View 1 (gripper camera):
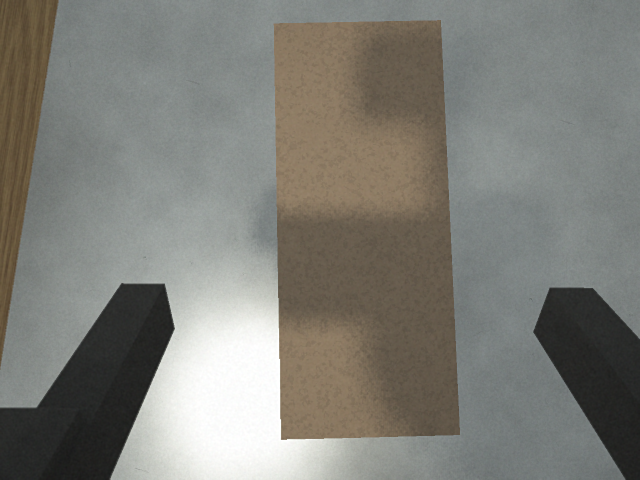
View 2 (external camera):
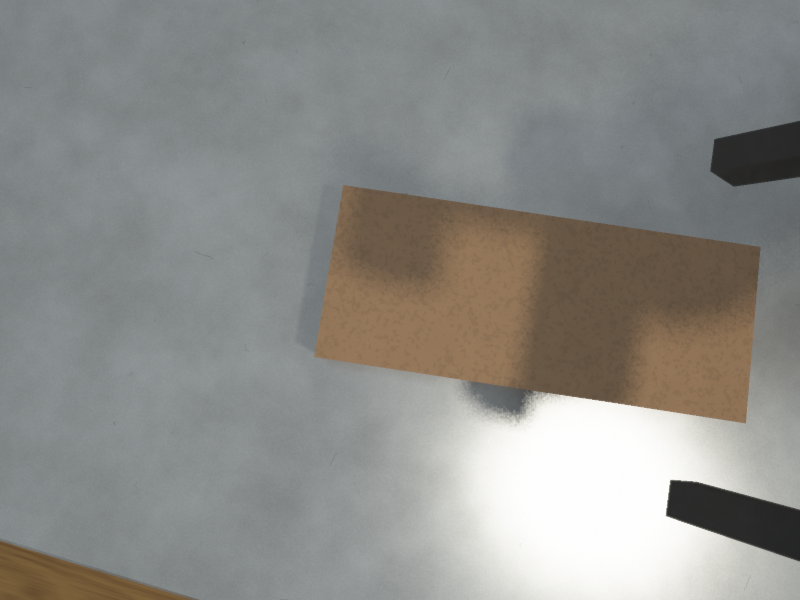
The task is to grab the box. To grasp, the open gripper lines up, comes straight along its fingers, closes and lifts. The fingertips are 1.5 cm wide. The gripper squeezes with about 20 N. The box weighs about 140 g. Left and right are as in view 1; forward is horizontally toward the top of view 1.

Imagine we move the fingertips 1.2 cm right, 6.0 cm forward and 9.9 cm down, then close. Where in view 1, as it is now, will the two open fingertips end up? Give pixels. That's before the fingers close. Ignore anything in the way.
[265, 168] and [453, 170]

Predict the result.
It's held firmly, and lifts cleanly.
